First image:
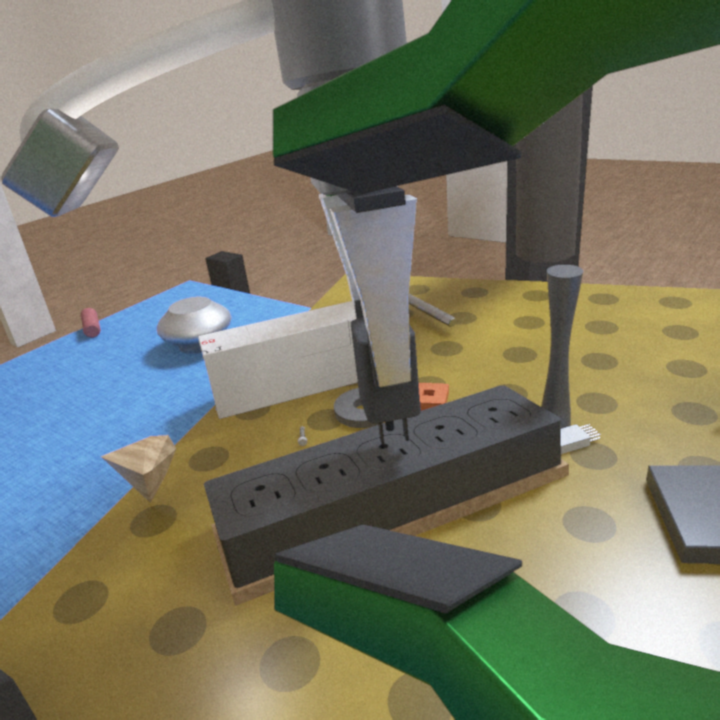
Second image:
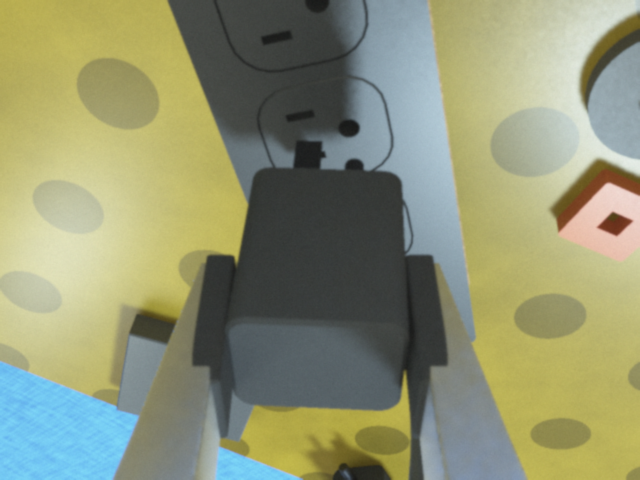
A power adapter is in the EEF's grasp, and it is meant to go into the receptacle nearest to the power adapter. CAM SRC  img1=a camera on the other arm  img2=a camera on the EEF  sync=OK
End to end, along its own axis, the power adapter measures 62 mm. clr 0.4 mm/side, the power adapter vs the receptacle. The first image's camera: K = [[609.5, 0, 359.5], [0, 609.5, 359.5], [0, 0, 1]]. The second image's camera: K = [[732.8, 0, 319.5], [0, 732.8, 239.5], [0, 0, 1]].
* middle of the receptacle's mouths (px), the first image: x=388, y=451
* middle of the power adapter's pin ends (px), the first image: x=392, y=435
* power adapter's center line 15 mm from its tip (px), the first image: x=389, y=410
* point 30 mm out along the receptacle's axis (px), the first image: x=380, y=400
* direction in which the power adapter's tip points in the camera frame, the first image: [0.11, 0.90, 0.42]
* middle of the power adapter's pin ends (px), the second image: x=330, y=163
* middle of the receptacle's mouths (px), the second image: x=326, y=133
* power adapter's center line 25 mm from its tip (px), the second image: x=325, y=234
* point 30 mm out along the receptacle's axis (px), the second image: x=327, y=210
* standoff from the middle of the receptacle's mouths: 8.1 mm
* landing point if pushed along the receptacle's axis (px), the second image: x=330, y=144
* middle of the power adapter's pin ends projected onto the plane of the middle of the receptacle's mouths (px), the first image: x=394, y=448
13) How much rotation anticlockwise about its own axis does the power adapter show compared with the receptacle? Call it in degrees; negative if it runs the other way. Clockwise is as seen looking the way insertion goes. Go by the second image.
-13.3
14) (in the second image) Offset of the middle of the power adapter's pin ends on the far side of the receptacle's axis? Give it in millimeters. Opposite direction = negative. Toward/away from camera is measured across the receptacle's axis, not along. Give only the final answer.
3.6
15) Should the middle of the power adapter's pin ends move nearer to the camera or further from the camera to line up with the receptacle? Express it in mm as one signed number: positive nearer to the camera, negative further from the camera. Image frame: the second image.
3.6
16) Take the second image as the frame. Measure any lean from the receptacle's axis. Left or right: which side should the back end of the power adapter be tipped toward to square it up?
Right
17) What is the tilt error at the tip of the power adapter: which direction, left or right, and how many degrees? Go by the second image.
Right, 3.0°
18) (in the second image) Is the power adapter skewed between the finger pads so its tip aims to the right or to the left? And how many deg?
3.0° right
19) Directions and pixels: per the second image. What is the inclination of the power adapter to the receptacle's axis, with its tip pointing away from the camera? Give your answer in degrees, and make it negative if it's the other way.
-1.5
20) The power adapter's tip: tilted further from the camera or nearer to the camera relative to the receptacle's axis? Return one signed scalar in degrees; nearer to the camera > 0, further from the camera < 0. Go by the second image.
1.5
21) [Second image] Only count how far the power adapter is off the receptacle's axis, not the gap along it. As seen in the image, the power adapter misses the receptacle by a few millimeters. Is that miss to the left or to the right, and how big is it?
To the right, 1.0 mm
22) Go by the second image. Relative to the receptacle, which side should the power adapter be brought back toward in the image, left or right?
Left
